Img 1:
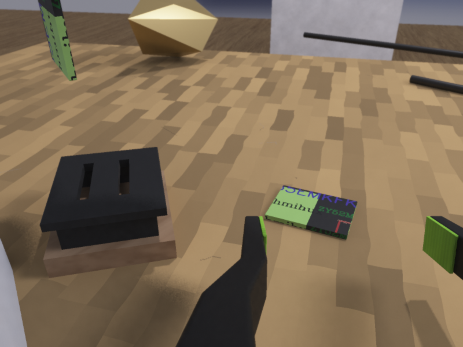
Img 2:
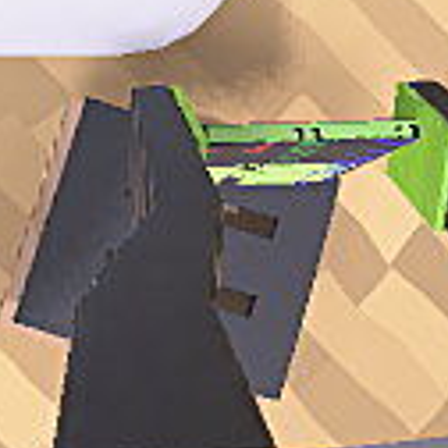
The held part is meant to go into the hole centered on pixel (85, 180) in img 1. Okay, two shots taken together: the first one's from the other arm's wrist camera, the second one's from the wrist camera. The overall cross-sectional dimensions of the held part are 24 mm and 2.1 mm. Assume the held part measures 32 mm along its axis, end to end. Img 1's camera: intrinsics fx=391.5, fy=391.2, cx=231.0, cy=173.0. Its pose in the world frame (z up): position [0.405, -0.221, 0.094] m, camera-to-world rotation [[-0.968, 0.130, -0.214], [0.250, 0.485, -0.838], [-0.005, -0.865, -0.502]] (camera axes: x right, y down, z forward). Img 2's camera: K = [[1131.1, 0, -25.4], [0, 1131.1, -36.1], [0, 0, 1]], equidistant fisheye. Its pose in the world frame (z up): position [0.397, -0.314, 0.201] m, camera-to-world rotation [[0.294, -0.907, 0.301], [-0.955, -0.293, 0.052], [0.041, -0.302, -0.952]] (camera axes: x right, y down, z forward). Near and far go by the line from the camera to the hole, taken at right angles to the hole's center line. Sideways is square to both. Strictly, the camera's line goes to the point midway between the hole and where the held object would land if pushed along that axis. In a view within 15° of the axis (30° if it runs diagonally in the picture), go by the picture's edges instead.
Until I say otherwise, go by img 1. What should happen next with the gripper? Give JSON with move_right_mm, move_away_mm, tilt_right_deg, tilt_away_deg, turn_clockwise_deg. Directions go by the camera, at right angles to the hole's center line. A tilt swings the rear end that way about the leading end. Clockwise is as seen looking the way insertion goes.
{"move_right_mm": -0.9, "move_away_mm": 5.5, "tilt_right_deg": 1, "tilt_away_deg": 2, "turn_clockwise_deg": 19}
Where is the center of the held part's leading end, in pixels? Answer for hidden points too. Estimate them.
[63, 69]
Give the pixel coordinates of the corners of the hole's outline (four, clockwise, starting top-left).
[83, 164], [93, 162], [88, 198], [76, 200]
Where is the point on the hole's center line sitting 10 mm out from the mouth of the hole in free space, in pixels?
[80, 155]
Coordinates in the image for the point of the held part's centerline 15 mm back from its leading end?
[51, 15]
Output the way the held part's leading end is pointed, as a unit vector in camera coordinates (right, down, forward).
[0.00, 0.84, 0.54]
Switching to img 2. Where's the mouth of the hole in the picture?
[203, 206]
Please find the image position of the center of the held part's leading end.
[237, 176]
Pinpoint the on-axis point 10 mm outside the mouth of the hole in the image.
[218, 200]
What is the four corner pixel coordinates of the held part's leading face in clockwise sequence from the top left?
[144, 170], [327, 165], [328, 181], [144, 187]
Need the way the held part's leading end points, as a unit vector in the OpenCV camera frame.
[0.00, 0.32, 0.95]
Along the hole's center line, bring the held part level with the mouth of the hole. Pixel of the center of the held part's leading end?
[170, 207]
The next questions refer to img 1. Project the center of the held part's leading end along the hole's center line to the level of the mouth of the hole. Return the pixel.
[89, 187]
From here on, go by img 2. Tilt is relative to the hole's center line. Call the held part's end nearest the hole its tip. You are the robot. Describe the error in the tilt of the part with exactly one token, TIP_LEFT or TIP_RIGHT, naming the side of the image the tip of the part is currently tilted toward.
TIP_RIGHT
